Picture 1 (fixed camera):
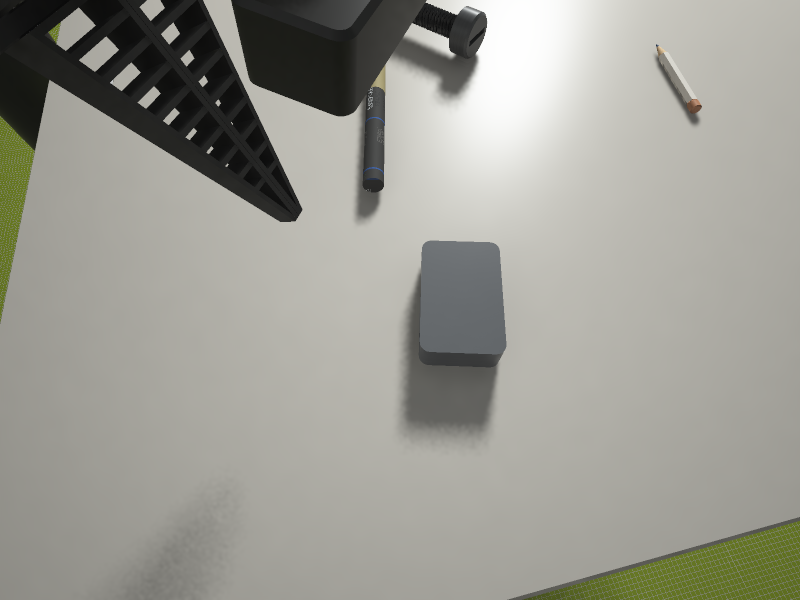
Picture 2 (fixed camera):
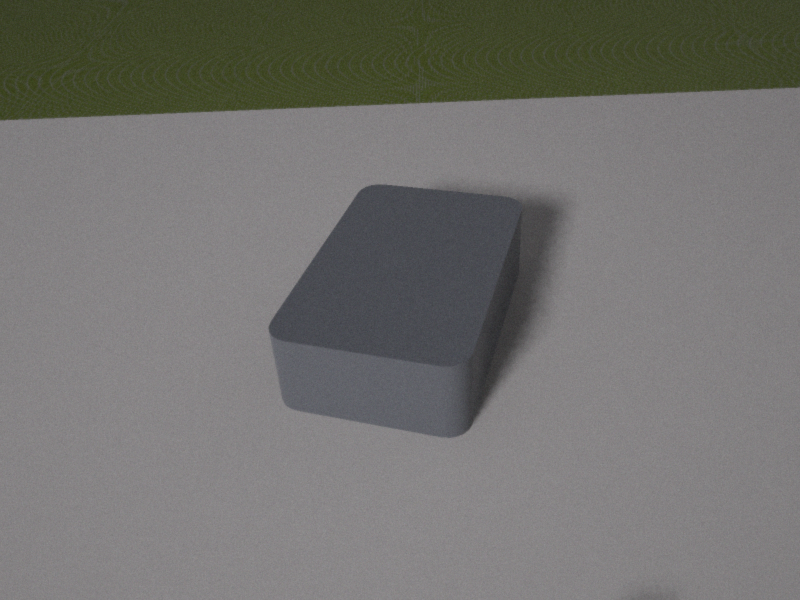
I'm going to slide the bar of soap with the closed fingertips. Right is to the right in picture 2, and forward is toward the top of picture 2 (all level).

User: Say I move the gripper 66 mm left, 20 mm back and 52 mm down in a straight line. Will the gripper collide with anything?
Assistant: No
